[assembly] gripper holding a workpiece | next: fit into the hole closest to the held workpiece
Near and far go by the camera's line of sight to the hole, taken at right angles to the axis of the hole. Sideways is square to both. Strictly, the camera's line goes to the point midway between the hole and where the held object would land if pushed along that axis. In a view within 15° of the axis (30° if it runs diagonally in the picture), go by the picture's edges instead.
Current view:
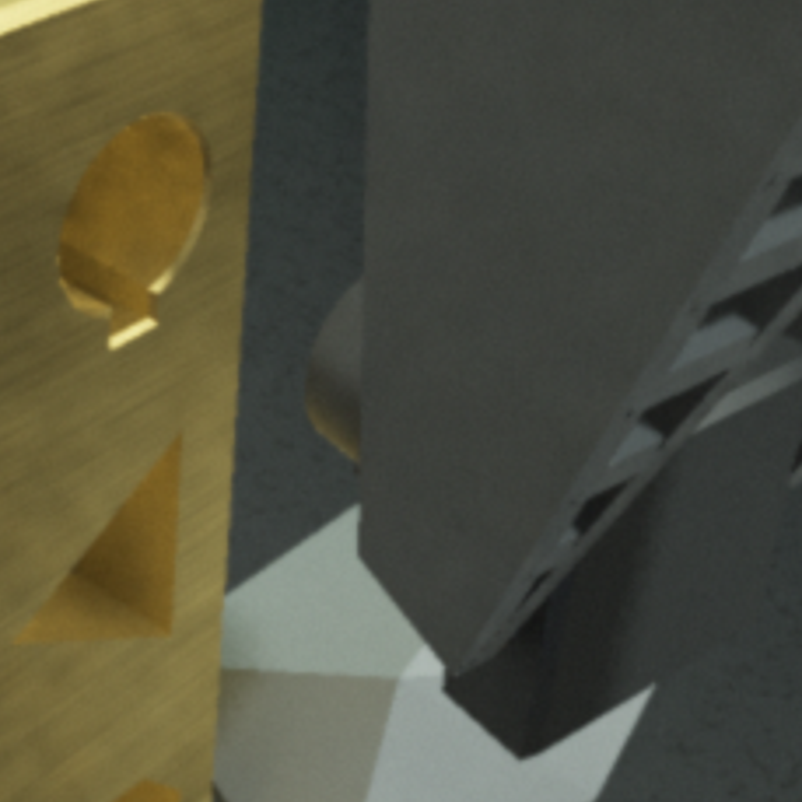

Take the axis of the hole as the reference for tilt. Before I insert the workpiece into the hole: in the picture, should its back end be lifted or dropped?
Lifted

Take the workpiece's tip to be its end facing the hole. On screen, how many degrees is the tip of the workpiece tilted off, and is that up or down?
8°, up

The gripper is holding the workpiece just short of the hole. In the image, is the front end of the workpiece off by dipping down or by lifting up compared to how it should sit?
up

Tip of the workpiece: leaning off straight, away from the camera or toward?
Away
